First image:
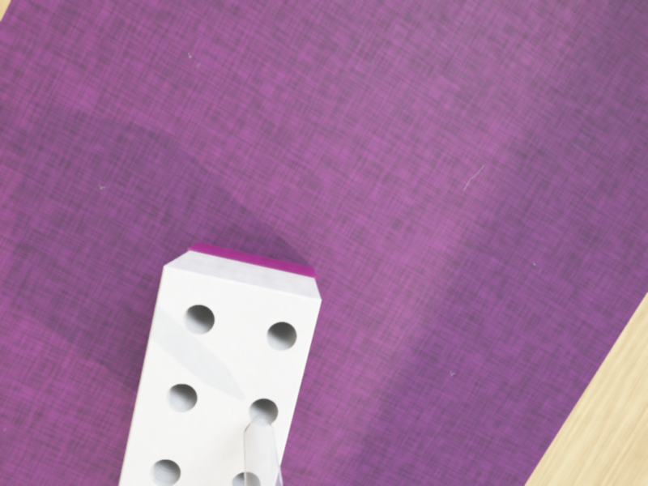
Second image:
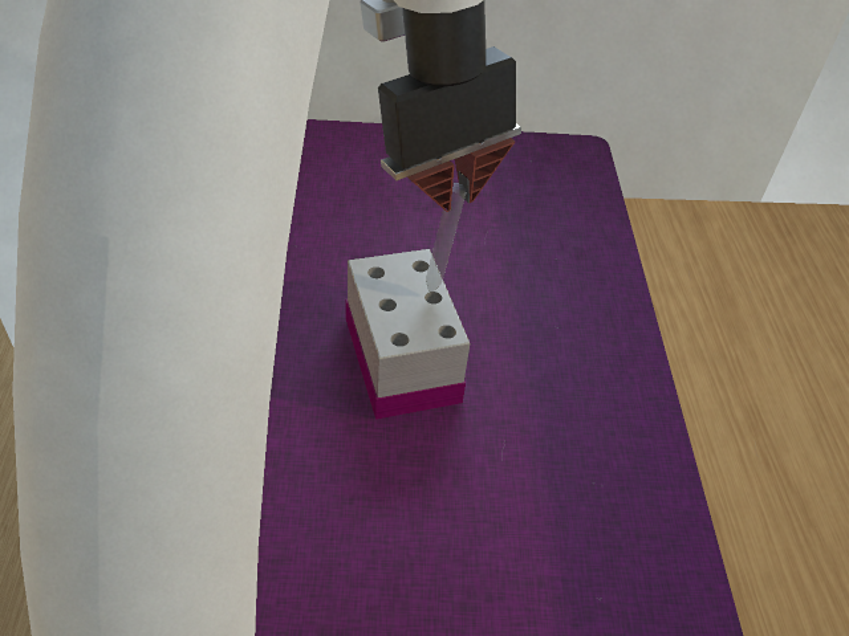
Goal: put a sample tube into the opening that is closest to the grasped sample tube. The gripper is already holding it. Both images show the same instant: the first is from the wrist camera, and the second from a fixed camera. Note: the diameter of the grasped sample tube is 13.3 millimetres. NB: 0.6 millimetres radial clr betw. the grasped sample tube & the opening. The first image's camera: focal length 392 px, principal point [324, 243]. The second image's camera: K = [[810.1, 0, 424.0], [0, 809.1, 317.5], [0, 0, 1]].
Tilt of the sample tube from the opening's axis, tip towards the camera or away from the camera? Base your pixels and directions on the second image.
towards

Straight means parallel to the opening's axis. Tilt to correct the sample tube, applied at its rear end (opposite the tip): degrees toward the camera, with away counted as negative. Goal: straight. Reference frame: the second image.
3.1°

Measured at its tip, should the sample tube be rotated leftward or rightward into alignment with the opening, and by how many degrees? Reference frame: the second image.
Rightward, 6.5°

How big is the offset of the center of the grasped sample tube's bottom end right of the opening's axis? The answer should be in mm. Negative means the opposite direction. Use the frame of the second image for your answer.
-2

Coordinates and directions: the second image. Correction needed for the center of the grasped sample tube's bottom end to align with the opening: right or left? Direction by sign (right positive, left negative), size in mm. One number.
2
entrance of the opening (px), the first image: [263, 412]
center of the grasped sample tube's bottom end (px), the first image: [257, 418]
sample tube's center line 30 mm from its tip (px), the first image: [261, 463]
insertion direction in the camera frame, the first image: [-0.10, -0.13, 0.99]
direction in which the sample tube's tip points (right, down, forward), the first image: [-0.22, -0.14, 0.97]
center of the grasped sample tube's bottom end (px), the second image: [430, 292]
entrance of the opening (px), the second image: [433, 297]
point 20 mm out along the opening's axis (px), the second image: [435, 280]
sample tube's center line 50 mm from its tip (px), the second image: [443, 244]
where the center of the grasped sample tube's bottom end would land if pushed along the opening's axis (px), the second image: [430, 297]
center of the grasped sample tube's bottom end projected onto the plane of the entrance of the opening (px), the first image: [258, 410]
